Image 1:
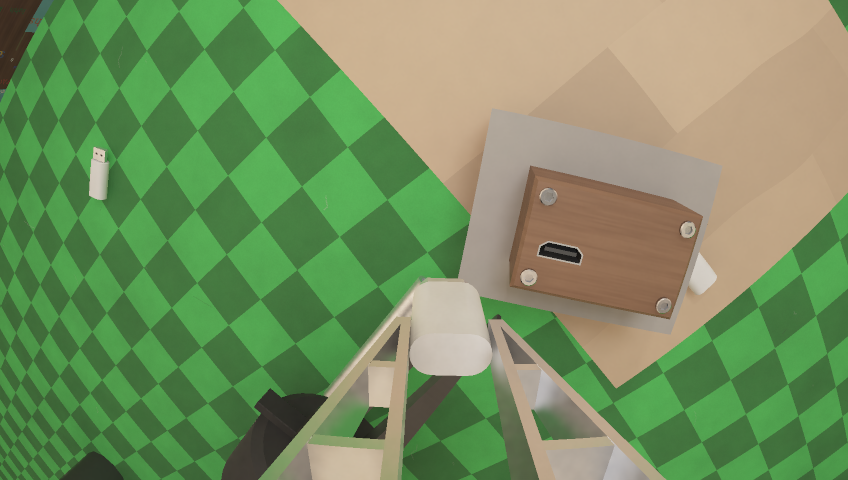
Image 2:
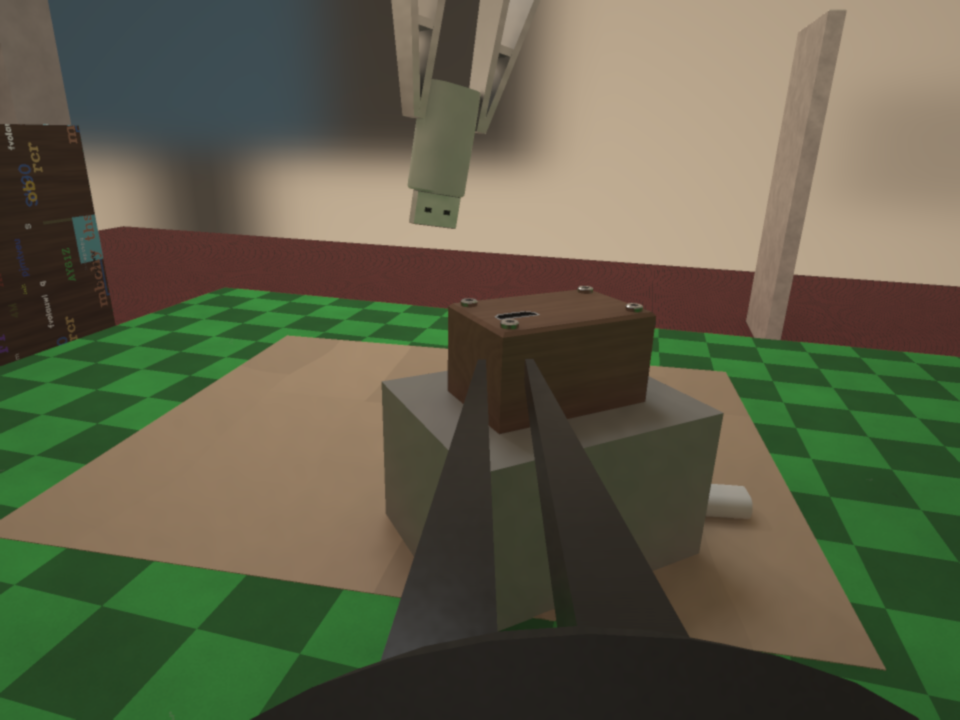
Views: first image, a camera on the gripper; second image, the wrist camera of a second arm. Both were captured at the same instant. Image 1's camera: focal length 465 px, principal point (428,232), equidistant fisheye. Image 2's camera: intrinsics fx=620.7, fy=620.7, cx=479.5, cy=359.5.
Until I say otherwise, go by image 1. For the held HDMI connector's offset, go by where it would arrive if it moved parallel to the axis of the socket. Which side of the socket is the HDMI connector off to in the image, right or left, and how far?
Left, 34.9 mm

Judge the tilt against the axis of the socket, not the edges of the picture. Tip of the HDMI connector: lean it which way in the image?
Right

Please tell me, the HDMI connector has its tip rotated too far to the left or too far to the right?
Too far to the left.

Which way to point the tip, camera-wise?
Away from the camera.

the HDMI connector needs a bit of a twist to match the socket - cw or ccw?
cw
